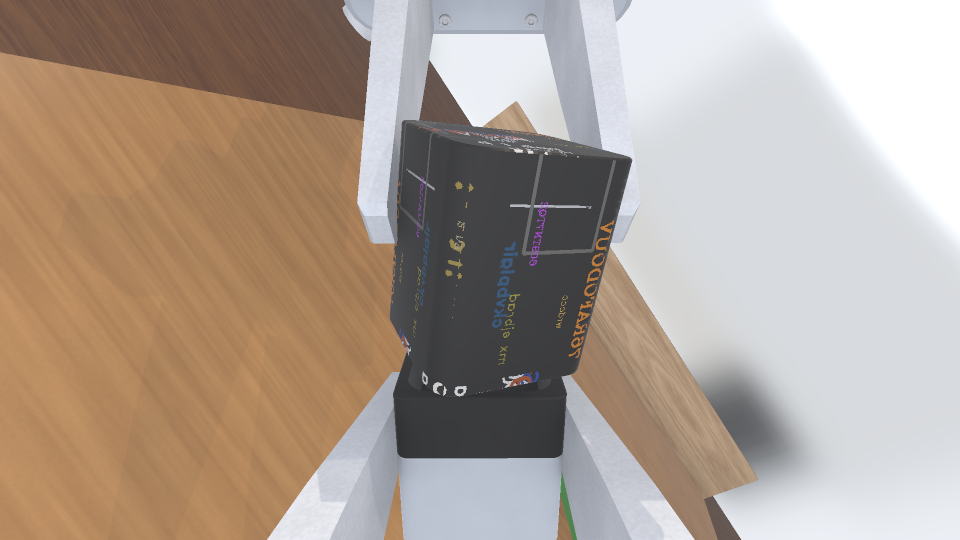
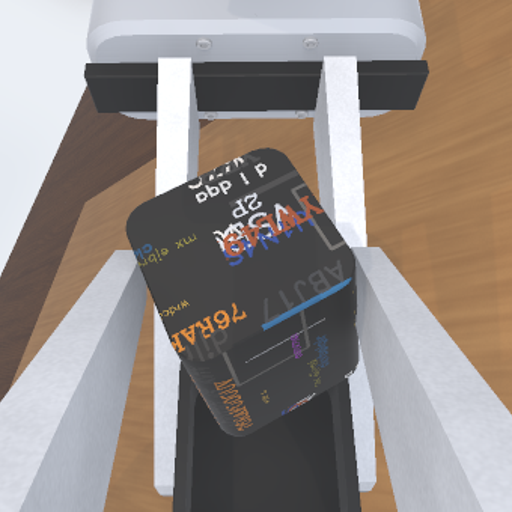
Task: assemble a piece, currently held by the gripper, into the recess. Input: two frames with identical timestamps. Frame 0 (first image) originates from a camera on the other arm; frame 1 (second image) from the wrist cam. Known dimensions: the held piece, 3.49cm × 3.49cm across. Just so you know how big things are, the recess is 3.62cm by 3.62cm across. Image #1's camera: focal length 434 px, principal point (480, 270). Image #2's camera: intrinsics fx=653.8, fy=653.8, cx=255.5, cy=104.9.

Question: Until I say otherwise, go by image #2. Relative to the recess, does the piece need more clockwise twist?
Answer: Yes.

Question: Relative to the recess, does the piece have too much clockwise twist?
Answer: No.

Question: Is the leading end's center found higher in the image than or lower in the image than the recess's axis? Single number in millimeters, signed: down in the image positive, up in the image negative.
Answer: -19.9

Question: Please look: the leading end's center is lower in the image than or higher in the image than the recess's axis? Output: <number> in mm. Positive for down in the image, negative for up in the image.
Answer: -19.9

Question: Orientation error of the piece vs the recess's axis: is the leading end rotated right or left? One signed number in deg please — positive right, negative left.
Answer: 7.9

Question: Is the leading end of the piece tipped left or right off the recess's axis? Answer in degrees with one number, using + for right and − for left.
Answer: 7.9

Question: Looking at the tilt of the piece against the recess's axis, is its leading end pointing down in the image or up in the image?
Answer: down

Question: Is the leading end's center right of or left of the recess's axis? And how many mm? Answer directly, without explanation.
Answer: 0.3 mm left

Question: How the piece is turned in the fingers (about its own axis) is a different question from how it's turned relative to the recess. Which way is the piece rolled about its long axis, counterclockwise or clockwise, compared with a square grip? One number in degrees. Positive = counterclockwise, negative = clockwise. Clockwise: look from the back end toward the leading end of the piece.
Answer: 25.2
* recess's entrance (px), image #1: (479, 354)
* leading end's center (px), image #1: (479, 339)
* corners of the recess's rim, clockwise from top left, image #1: (423, 327), (536, 326), (555, 391), (404, 391)
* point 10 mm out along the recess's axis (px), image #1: (479, 322)
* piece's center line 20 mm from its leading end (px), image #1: (492, 257)
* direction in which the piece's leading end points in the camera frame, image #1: [-0.13, 0.92, 0.37]
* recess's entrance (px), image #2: (265, 443)
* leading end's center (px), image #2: (264, 336)
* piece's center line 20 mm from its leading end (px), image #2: (252, 299)
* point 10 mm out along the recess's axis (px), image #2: (266, 434)
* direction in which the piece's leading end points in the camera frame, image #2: [0.13, 0.66, 0.74]
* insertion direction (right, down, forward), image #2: [-0.01, 0.60, 0.80]
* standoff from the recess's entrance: 14.8 mm
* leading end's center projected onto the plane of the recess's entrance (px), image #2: (263, 355)
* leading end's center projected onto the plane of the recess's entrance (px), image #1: (479, 395)
